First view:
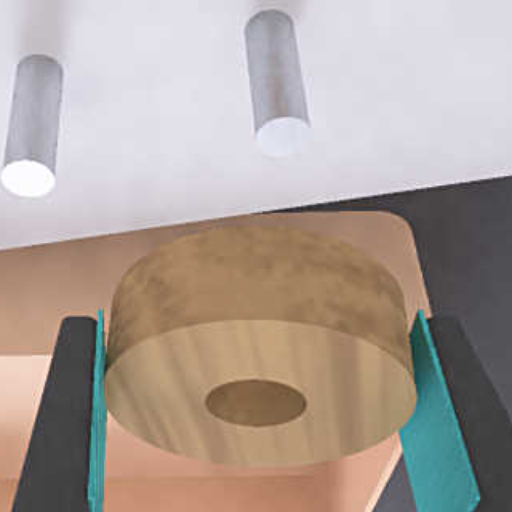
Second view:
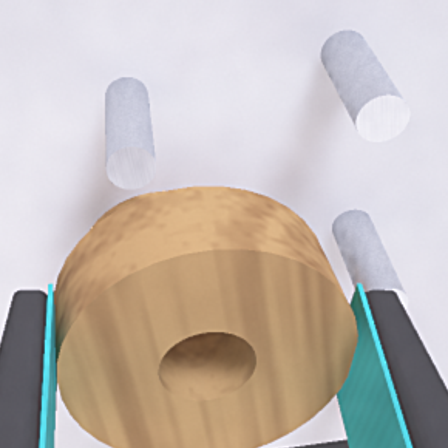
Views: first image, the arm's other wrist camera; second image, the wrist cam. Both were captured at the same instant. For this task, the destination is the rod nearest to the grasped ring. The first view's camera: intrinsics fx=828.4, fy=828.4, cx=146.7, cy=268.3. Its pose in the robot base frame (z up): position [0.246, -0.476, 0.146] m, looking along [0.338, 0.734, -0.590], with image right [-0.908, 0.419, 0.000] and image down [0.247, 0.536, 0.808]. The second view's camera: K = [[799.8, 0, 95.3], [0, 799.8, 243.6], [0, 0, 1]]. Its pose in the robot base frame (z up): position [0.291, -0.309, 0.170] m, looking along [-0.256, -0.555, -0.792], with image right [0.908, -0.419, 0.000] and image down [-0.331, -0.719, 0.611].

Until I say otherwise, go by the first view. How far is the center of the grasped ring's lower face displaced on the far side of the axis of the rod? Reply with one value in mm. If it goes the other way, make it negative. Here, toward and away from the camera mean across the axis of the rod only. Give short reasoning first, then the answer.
The first view: leading end at [255, 316], rod at [283, 137]
The second view: leading end at [190, 298], rod at [131, 168]
Let g be the gap along the axis, d the offset away from the first view's camera, and s the offset to the right in the first view
s ≈ -7.0 mm
In the first view it looks 23.2 mm out along the axis: 0.71 g + 0.7 d + 0.03 s = 23.2
In the second view it looks 19.1 mm out along the axis: 0.54 g - 0.84 d + 0.09 s = 19.1
Solving: g = 34.4 mm, d = -1.4 mm
Answer: -1.4

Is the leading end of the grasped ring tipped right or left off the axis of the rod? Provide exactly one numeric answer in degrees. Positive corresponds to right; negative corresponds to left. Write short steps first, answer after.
Leading end at [255, 316]
10 mm back along its center line: [255, 380]
If it were straight, that would be at [261, 381]
The difference has a component of 5.8 px left
At about 7.79 px/mm, that's 5.8 / 7.79 = 0.7 mm
Its rear end leans asin(0.7 / 10) = 4° that way, so its leading end points right
Answer: 4

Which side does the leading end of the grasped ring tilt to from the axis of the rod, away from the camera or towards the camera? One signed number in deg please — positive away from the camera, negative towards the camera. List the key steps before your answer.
Leading end at [255, 316]
10 mm back along its center line: [255, 380]
If it were straight, that would be at [261, 381]
The difference has a component of 0.7 px towards the camera
At about 3.71 px/mm, that's 0.7 / 3.71 = 0.2 mm
Its rear end leans asin(0.2 / 10) = 1° that way, so its leading end points away from the camera
Answer: 1

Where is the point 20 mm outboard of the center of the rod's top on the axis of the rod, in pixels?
[296, 235]

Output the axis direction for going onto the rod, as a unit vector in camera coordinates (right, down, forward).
[0.00, -0.81, 0.59]

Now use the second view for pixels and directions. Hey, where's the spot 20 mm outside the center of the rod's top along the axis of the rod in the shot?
[135, 236]

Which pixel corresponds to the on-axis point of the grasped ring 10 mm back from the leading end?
[202, 348]

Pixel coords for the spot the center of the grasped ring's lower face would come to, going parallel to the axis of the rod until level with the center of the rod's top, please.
[171, 169]

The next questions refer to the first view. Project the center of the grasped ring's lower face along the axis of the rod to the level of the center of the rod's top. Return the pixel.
[238, 136]

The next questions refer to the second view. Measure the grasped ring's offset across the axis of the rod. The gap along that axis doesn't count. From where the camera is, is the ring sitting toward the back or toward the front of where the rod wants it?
back

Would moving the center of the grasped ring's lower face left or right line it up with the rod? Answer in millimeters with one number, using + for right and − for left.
-7.1

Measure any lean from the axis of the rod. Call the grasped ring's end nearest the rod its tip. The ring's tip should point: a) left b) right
b
